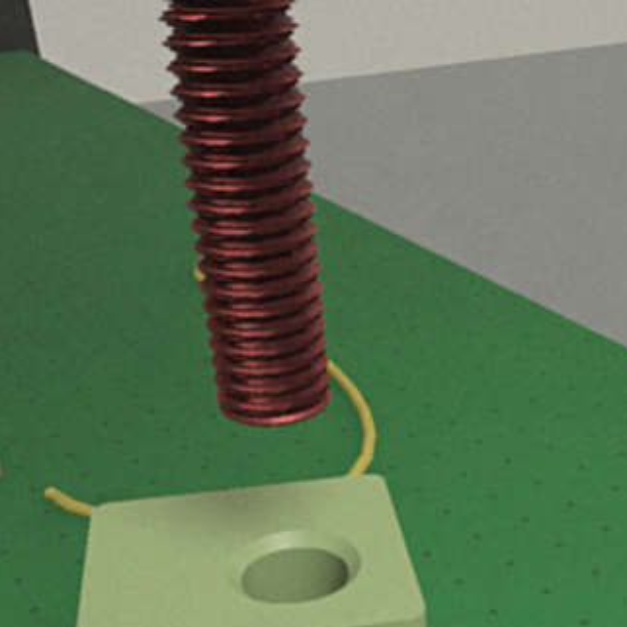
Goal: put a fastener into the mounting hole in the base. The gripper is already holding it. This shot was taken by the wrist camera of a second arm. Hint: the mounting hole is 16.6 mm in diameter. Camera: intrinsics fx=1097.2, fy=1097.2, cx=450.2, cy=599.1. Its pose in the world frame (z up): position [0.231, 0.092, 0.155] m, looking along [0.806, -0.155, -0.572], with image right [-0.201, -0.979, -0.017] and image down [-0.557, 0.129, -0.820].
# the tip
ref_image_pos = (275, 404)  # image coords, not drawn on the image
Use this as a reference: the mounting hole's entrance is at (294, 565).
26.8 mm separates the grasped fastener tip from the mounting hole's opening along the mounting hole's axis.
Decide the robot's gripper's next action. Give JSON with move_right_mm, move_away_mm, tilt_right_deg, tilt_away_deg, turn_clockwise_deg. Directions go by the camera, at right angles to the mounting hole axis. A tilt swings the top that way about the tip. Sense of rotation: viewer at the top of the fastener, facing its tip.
{"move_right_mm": -0.1, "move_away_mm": 0.3, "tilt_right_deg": 0, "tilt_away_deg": 0, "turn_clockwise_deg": 0}
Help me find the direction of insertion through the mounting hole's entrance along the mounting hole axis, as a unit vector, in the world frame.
[0.00, 0.00, -1.00]
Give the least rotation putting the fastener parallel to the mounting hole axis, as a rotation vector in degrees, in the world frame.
[0, 0, 0]
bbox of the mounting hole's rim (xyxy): [239, 536, 348, 595]
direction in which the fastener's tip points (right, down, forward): [0.02, 0.82, 0.57]
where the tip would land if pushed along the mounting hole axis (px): (294, 566)
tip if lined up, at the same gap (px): (274, 403)
